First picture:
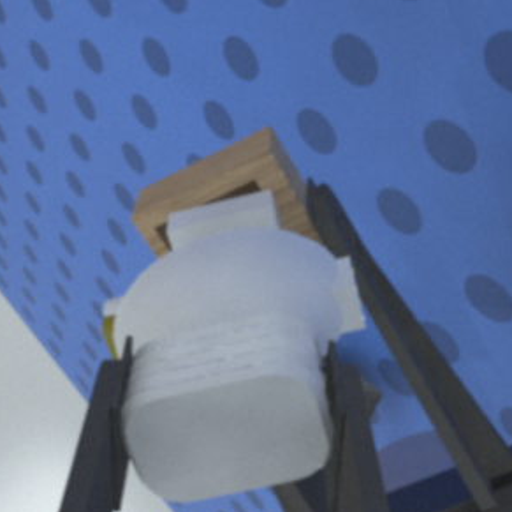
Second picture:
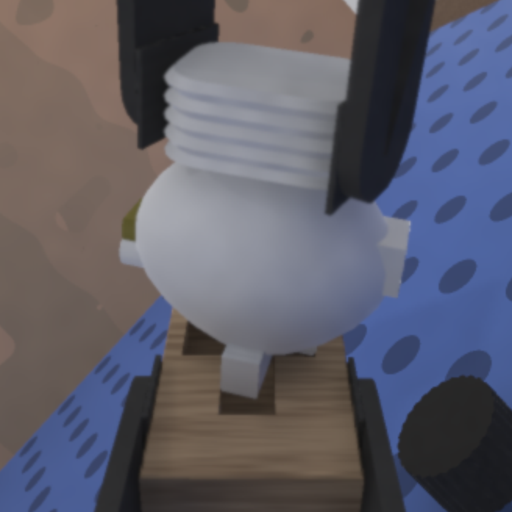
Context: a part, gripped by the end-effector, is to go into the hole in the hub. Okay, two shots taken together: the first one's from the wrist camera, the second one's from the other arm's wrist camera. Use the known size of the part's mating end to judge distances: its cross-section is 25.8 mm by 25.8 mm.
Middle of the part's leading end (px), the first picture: (233, 243)
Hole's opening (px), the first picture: (232, 248)
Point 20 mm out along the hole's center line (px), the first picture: (227, 296)
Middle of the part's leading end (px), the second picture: (254, 354)
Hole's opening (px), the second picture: (248, 362)
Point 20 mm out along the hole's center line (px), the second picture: (249, 287)
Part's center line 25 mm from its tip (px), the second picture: (262, 259)
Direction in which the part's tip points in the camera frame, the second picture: [-0.08, 0.89, 0.45]
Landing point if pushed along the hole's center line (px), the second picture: (254, 357)
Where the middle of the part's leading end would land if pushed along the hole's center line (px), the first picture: (233, 241)

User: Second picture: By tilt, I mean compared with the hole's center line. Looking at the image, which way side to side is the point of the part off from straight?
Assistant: Left

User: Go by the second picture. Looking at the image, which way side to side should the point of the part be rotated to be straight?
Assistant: Right

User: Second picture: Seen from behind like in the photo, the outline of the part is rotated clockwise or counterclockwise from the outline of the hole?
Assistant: clockwise

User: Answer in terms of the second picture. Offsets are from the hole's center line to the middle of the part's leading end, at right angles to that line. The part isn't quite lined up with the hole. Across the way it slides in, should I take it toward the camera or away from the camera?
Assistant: toward

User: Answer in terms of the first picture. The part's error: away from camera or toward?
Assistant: Toward the camera.

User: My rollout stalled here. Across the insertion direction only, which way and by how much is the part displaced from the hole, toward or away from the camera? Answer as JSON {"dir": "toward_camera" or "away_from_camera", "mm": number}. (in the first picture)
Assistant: {"dir": "toward_camera", "mm": 2.1}
